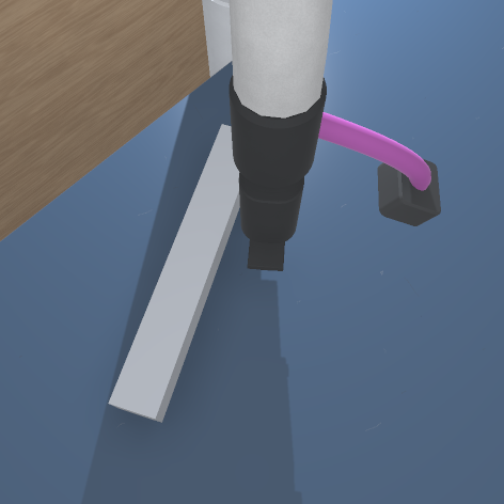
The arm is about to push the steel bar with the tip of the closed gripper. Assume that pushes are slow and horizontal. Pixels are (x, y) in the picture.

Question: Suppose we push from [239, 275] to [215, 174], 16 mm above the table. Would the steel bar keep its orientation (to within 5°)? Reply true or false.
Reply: false
